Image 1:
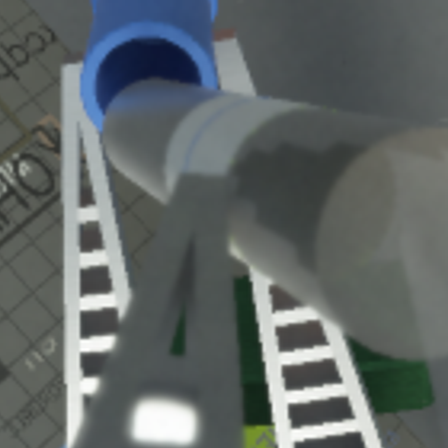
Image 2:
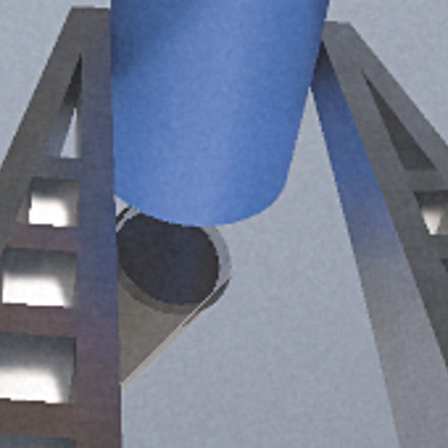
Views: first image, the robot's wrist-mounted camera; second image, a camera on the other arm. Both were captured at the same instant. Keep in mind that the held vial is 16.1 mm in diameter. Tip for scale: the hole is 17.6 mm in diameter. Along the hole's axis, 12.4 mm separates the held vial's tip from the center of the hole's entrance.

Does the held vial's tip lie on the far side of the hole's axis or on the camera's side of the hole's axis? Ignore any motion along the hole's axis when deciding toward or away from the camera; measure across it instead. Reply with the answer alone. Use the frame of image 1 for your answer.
far side
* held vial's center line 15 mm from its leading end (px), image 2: x=130, y=301
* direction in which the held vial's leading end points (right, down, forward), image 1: [-0.17, 0.08, 0.98]
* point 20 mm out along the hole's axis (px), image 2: x=168, y=277
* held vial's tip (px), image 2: x=173, y=251
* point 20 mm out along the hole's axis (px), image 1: x=145, y=134
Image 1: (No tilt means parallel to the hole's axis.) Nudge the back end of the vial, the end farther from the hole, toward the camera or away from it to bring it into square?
Away from it
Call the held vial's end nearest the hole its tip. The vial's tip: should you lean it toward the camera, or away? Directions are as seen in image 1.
toward
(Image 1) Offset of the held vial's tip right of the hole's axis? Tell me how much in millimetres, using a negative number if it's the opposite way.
1.2
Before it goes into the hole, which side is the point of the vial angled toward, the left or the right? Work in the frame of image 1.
It's angled toward the left.
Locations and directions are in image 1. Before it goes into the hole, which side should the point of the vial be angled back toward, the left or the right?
It should be angled back toward the right.
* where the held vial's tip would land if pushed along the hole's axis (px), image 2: x=187, y=176
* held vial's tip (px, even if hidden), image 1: x=153, y=130
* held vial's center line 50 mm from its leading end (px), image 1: x=225, y=161
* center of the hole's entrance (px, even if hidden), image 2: x=191, y=161
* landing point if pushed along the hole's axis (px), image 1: x=154, y=102
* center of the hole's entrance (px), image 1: x=148, y=88
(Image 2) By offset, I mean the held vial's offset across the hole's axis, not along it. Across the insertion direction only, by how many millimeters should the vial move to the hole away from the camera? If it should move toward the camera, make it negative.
+2.7 mm
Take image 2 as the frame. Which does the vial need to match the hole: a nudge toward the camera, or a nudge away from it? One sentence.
It needs a nudge away from the camera.
